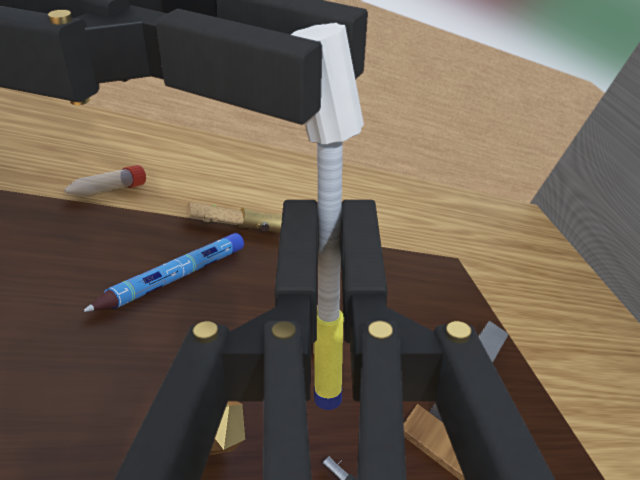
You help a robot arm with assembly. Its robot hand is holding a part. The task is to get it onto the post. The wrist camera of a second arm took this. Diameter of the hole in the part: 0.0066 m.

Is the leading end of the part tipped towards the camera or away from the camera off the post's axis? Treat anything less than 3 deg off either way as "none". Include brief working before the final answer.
If it were straight, the part would be seen about 66° from end-on
It's seen about 68° from end-on
Its back end leans 68 - 66 = 2° away from the camera, so its leading end points towards the camera
Answer: none
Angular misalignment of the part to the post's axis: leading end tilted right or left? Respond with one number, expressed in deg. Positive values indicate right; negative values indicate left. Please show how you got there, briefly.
Leading end at (335, 132)
20 mm back along its center line: (317, 50)
If it were straight, that would be at (336, 49)
The difference has a component of 18.6 px left
At about 4.44 px/mm, that's 18.6 / 4.44 = 4.2 mm
Its back end leans asin(4.2 / 20) = 12° that way, so its leading end points right
Answer: 12
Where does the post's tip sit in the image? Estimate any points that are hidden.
(329, 143)
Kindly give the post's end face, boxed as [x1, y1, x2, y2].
[317, 137, 342, 148]
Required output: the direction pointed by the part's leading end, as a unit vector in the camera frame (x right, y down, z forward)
[0.21, 0.83, 0.52]
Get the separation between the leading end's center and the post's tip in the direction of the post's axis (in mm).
2.8 mm
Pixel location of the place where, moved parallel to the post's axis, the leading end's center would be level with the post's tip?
(335, 142)
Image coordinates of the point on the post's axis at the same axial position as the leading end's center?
(330, 132)
